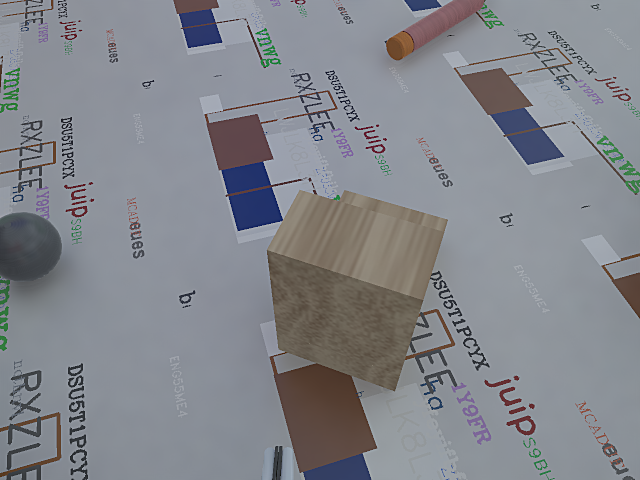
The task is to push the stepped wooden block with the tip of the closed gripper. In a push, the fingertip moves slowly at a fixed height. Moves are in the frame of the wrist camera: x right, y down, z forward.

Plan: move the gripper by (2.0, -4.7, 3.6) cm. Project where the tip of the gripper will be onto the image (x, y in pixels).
(340, 299)

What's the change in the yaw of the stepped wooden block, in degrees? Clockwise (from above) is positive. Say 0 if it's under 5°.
0

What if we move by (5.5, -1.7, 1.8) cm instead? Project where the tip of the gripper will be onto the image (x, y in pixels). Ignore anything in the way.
(445, 395)
